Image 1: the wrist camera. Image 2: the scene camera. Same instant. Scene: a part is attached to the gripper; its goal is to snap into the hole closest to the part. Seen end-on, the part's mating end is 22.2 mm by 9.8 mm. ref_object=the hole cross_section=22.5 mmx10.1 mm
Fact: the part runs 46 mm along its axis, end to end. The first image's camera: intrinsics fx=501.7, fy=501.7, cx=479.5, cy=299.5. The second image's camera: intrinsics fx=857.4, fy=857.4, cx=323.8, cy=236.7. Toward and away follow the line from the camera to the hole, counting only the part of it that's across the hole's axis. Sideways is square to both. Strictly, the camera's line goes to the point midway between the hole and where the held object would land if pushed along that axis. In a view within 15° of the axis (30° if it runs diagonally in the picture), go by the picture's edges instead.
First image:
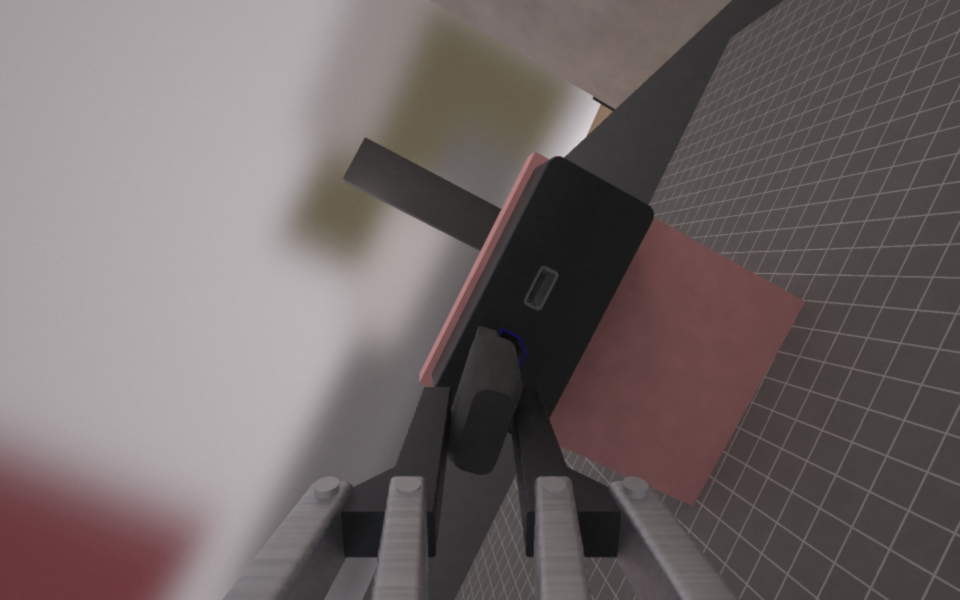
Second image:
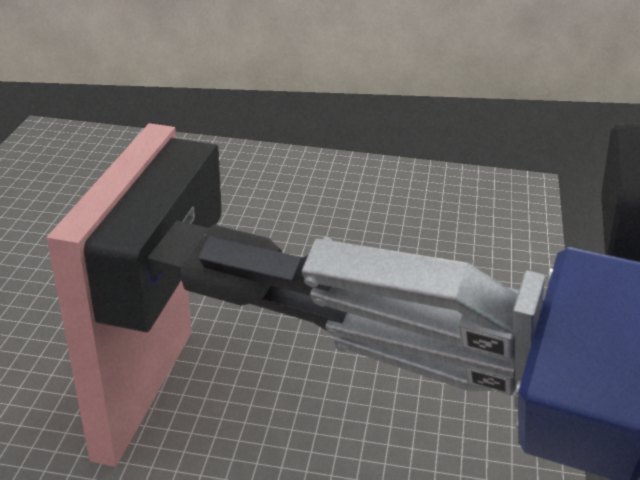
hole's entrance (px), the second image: (160, 260)

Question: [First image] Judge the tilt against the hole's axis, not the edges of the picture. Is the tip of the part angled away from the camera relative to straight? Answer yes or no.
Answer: no

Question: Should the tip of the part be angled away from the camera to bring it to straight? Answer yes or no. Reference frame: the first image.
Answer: yes
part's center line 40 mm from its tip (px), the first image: (484, 420)
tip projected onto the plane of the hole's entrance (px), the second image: (159, 246)
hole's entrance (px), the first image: (500, 367)
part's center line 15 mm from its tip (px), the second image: (197, 256)
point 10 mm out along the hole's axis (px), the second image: (184, 264)
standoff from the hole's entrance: 2 mm
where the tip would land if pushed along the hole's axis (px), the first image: (482, 358)
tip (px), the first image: (483, 360)

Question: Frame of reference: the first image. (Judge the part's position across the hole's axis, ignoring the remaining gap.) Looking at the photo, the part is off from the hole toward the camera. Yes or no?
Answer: Yes

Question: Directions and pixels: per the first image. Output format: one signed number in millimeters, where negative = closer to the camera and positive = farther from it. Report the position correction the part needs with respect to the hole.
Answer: 6

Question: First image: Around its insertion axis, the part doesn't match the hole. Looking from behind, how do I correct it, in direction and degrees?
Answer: Clockwise by 10°

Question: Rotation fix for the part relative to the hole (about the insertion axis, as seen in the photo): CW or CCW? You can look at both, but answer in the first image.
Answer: CW

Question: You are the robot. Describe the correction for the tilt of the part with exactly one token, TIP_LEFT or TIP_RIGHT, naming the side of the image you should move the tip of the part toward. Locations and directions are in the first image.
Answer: TIP_LEFT

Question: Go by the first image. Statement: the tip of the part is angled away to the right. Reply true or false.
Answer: true
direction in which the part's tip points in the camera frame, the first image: [0.00, -0.26, 0.97]
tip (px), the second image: (164, 247)
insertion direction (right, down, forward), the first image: [-0.11, -0.13, 0.99]

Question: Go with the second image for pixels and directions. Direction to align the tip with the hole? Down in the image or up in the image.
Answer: down

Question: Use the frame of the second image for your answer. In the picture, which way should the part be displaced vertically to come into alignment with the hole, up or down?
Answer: Down

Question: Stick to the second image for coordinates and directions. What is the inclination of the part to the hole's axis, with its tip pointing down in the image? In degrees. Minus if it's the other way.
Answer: -4
